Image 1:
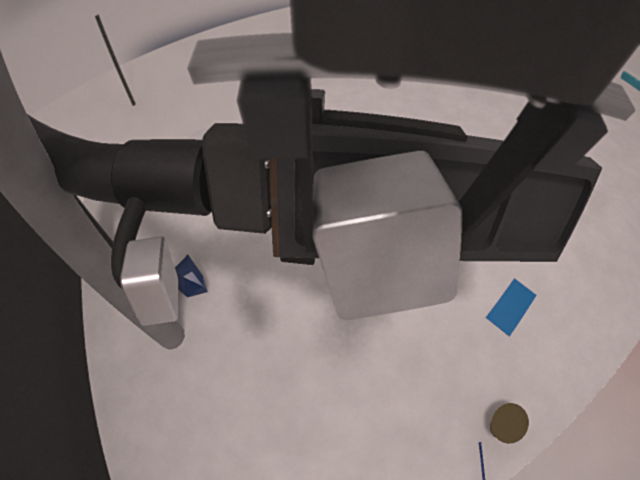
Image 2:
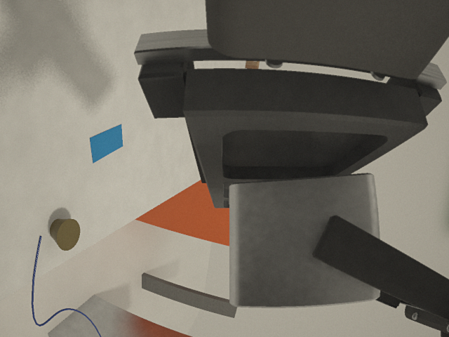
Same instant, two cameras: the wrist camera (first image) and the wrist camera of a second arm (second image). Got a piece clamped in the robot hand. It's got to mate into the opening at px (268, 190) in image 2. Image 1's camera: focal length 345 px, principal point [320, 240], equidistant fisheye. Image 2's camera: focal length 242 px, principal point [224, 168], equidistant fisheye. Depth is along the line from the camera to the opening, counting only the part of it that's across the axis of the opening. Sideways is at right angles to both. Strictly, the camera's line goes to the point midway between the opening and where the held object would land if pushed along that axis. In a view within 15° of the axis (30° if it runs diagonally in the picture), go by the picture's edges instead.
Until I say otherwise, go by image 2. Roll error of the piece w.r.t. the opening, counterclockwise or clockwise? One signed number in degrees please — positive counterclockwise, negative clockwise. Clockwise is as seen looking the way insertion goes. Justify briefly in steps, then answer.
Across its leading end, its midline runs from [242, 194] to [356, 187]
Matched to the opening, that would run from [241, 192] to [350, 190]
So it's rolled about 15° counterclockwise
Answer: 15

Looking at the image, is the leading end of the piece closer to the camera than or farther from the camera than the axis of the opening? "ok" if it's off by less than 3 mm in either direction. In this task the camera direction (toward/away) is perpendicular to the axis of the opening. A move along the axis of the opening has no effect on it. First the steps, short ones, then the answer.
Image 2: leading end at [300, 191], opening at [268, 190]
Image 1: leading end at [378, 207], opening at [460, 210]
Let g be the gap along the axis, d the offset away from image 2's camera, and s the offset to the right in image 2
s ≈ 18.3 mm
In image 2 it looks 1.1 mm out along the axis: 0.98 g + 0.18 d - 0.01 s = 1.1
In image 1 it looks -36.6 mm across the axis (right is positive): 0.89 d + 0.45 s = -36.6
Solving: g = 10.6 mm, d = -50.4 mm
Answer: Closer

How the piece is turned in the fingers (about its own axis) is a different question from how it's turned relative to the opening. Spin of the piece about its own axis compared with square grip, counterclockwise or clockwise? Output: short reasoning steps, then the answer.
Across its leading end, its midline runs from [242, 194] to [356, 187]
Square in the fingers, that would run from [241, 192] to [351, 189]
So it's rolled about 13° counterclockwise
Answer: Counterclockwise
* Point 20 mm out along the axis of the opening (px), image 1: [472, 230]
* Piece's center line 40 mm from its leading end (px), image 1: [391, 258]
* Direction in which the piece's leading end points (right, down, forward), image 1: [-0.01, -0.63, 0.78]
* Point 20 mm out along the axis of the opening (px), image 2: [269, 219]
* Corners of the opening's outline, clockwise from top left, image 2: [222, 180], [328, 179], [298, 197], [223, 198]
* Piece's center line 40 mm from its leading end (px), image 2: [302, 274]
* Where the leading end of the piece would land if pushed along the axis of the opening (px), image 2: [298, 170]
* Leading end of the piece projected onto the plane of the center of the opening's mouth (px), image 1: [375, 196]
